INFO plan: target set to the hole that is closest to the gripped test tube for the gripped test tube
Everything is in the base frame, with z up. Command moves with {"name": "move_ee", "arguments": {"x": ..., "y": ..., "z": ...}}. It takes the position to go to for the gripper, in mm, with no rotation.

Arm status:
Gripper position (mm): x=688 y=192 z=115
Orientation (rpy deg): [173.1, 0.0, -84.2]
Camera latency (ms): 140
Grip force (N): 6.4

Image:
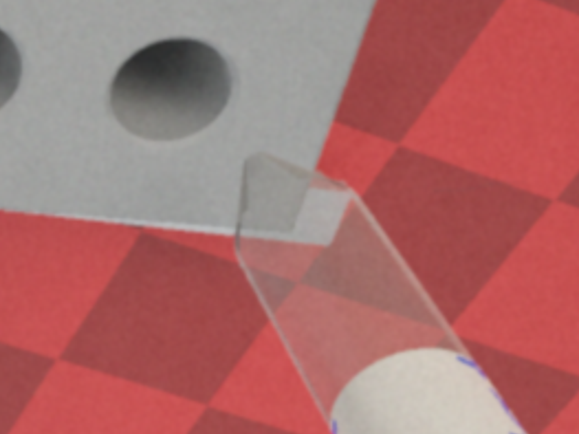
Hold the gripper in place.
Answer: {"name": "move_ee", "arguments": {"x": 688, "y": 192, "z": 115}}

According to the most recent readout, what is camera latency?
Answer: 140 ms
